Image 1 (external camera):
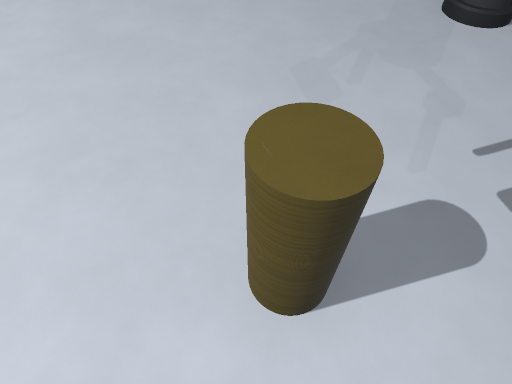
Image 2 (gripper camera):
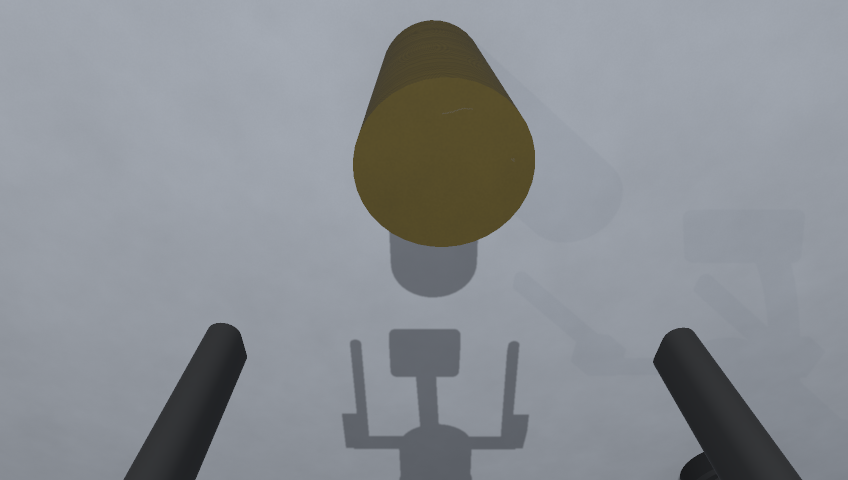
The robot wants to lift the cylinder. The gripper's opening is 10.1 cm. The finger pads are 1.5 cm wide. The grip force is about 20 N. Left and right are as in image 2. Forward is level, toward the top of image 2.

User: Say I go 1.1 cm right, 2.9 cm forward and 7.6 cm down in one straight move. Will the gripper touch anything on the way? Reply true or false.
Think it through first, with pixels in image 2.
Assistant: Path of the gripper's tip: [453, 346] to [473, 127]
Height above the table: 16.3 cm to 8.7 cm
Nothing is in the way.
Answer: false
